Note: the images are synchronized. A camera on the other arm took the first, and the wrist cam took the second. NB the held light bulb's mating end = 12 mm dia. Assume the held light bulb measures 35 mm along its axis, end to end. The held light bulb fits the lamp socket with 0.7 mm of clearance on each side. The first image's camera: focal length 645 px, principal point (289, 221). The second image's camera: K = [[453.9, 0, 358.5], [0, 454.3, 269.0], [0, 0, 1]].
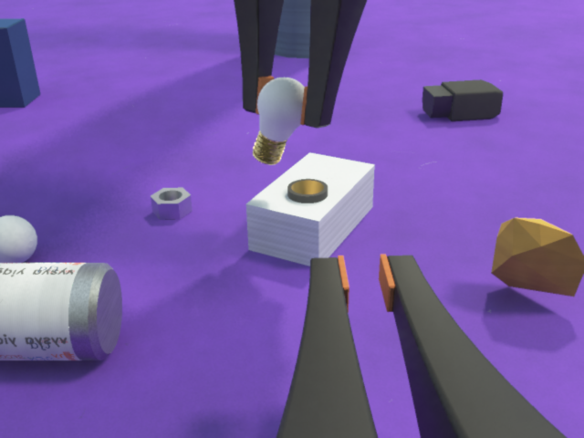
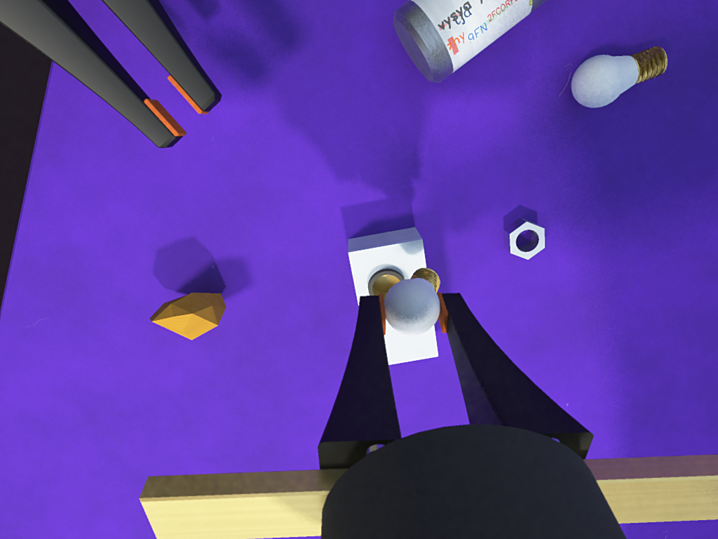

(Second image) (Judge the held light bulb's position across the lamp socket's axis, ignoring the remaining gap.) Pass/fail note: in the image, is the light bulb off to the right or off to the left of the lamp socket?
Off to the right
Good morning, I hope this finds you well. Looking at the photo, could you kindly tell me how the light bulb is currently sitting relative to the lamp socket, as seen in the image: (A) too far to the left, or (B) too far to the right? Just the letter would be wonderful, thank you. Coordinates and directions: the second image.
B
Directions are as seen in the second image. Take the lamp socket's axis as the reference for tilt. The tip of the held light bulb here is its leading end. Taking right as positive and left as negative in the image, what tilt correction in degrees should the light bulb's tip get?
-21°
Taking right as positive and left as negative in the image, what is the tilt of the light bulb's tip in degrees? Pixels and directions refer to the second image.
21°
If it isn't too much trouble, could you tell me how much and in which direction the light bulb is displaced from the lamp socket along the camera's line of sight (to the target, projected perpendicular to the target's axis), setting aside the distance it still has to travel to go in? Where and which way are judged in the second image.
3.4 mm toward the camera
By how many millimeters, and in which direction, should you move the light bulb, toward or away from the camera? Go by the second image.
3.4 mm away from the camera
